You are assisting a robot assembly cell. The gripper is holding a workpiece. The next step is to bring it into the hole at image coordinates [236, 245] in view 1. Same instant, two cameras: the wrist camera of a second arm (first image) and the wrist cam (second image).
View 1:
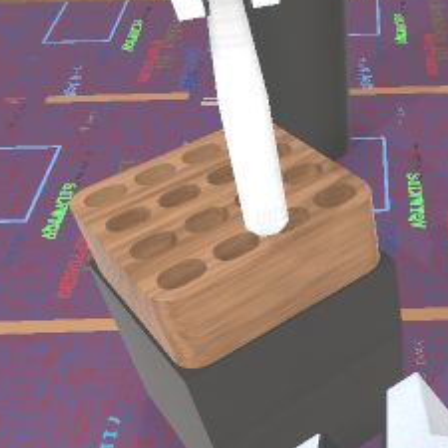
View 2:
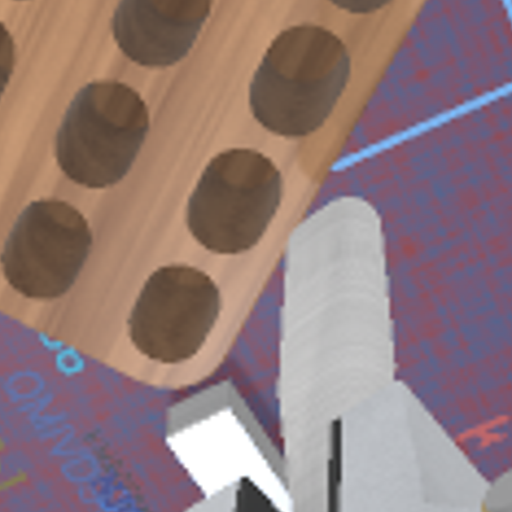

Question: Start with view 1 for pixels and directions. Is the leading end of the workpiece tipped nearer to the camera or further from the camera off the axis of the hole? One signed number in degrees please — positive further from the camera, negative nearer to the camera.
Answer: 1.5

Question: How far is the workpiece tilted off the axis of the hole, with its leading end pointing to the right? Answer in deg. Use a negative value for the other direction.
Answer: -2.5

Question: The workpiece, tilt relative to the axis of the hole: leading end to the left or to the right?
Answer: left

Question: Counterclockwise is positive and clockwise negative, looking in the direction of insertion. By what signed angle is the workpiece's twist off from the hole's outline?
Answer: -25.6°

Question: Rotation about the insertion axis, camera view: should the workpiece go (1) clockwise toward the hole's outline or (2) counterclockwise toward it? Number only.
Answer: 2

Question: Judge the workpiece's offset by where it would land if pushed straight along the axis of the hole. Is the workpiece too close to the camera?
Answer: Yes.

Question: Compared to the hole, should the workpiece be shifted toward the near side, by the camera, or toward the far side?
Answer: Toward the far side, 11.9 mm.
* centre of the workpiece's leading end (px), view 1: (268, 230)
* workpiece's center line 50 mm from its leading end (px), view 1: (245, 114)
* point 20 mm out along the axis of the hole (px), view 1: (224, 205)
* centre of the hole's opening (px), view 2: (233, 202)
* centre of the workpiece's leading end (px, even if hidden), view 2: (333, 228)
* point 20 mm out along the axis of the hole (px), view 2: (220, 245)
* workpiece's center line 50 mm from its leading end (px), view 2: (336, 361)
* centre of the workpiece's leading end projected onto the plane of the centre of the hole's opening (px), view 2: (336, 203)
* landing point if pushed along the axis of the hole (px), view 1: (274, 253)
